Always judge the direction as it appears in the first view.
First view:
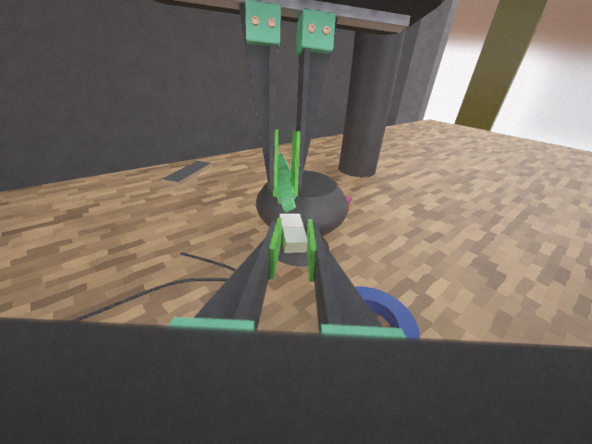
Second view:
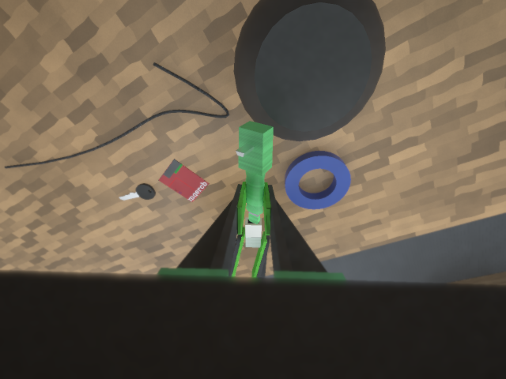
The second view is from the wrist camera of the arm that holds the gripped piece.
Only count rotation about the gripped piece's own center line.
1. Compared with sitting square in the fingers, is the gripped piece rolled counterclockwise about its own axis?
yes

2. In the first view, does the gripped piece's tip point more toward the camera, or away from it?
toward

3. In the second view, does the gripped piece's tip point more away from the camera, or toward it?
away
